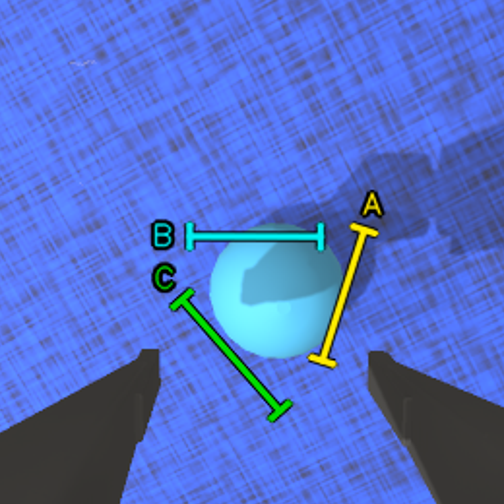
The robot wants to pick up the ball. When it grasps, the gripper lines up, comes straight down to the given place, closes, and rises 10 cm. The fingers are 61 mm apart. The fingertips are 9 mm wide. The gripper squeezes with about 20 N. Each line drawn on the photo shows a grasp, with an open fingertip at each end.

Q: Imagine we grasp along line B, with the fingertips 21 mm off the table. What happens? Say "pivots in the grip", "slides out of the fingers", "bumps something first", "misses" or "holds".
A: bumps something first
